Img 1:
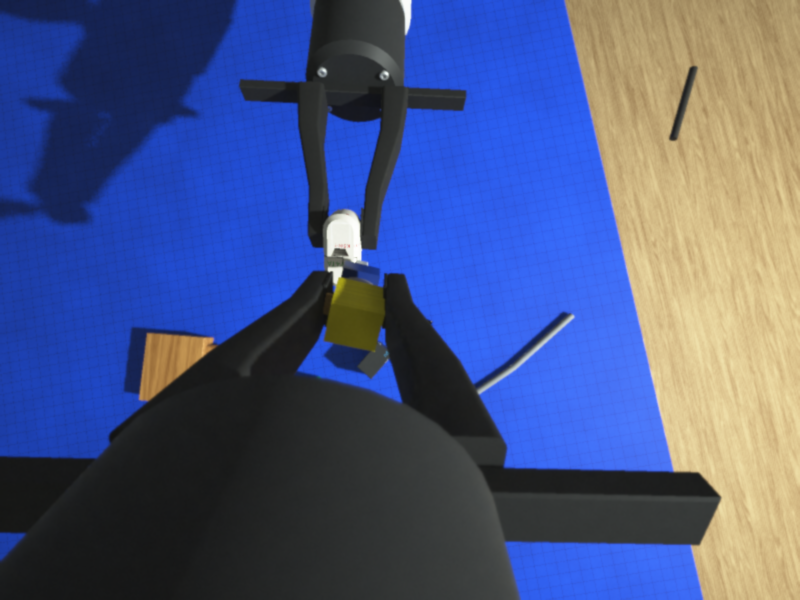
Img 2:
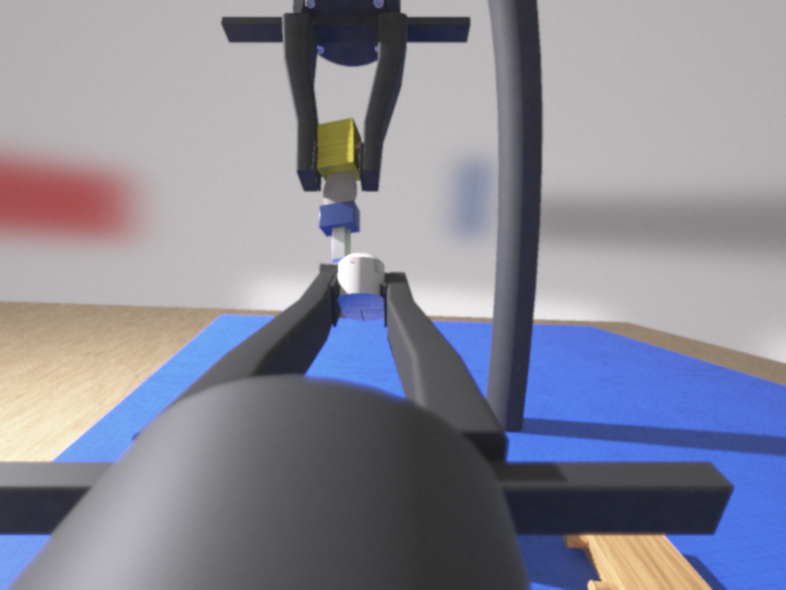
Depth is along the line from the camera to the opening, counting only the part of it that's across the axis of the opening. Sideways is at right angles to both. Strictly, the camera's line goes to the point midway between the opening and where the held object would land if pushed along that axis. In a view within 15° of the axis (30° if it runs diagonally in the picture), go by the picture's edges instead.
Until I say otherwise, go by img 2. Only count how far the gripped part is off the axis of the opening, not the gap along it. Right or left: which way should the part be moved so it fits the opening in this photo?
right

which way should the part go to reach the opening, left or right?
right

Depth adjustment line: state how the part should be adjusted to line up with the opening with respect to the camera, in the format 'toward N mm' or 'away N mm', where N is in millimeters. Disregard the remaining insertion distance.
toward 5.0 mm

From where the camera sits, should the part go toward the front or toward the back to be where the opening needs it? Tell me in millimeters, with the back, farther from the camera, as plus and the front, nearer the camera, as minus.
-5.0 mm

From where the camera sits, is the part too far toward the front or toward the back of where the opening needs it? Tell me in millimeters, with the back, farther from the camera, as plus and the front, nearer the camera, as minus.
+5.0 mm

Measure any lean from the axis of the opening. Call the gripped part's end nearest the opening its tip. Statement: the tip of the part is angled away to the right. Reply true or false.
true

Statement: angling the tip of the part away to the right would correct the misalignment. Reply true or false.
false

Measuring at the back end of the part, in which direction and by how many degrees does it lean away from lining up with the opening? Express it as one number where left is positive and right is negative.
+2°
